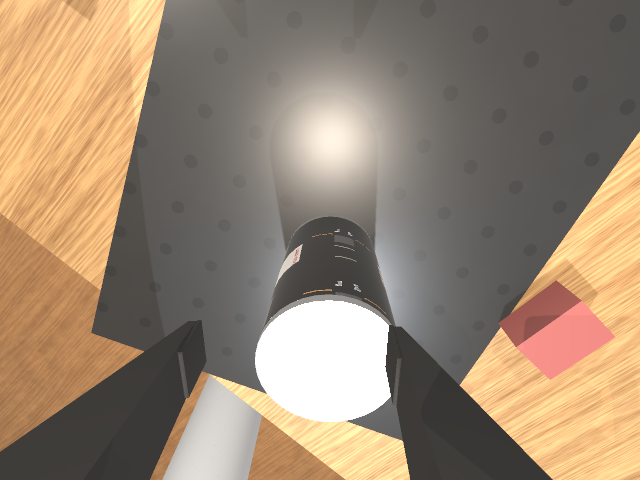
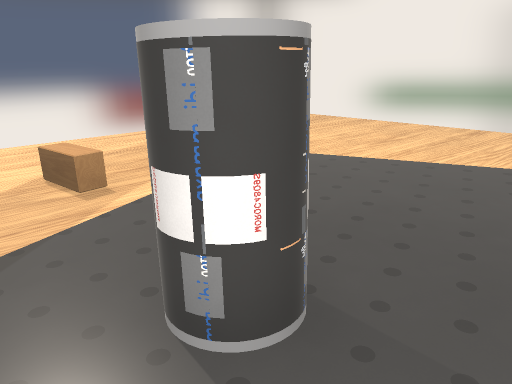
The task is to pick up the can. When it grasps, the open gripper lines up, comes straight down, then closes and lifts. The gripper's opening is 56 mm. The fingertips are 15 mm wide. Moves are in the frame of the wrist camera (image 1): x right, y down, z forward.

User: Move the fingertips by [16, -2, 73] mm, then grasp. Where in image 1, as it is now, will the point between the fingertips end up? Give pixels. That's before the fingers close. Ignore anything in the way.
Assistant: [335, 299]

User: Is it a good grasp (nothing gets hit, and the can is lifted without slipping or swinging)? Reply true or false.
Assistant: false

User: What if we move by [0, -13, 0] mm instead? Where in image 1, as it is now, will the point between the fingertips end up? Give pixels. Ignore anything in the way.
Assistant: [295, 299]

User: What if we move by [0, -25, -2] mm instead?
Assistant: [294, 261]
